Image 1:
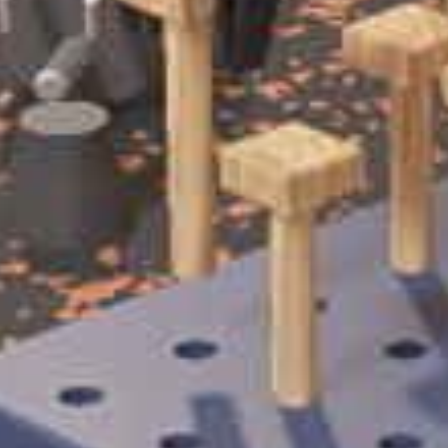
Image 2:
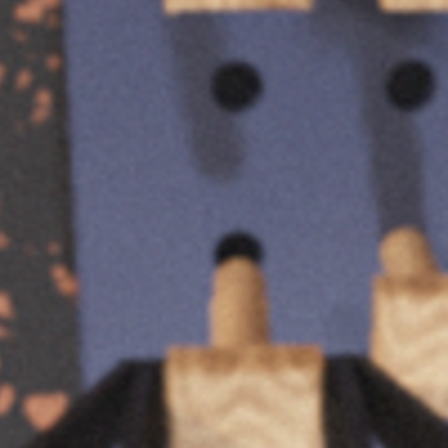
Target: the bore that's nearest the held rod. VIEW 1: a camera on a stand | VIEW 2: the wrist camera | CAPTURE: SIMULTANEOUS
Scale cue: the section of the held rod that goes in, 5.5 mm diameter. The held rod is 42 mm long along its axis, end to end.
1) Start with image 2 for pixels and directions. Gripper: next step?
It's lined up and straight, so guide it straight in.
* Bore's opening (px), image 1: (195,350)
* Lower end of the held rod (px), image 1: (193,270)
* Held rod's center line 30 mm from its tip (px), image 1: (188,51)
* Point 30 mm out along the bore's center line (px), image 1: (189,133)
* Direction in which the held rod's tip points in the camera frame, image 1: [-0.03, 0.91, 0.41]
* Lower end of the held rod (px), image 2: (240,285)
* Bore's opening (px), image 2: (238,255)
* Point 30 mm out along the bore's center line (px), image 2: (241,344)
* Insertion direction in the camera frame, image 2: [-0.03, -0.37, 0.93]
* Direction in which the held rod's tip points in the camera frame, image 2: [-0.03, -0.37, 0.93]
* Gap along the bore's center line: 11 mm
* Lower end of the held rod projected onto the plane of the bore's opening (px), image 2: (239,256)
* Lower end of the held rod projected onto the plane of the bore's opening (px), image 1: (196,350)
